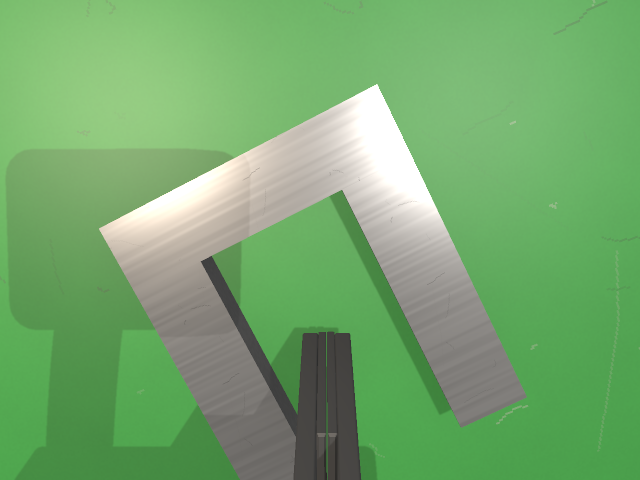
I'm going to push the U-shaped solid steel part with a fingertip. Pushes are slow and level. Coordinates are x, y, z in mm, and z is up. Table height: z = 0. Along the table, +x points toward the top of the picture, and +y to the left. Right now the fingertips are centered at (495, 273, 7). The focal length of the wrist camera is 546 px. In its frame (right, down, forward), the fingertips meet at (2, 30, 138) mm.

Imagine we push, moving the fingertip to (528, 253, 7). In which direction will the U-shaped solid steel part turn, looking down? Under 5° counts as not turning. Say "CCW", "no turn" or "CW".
CCW

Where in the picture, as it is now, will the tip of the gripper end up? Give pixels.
(407, 229)

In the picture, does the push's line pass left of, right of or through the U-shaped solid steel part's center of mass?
Right of it

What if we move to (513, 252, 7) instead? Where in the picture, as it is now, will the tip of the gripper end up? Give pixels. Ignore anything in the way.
(409, 288)

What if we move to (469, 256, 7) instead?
(390, 456)

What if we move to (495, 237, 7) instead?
(467, 358)
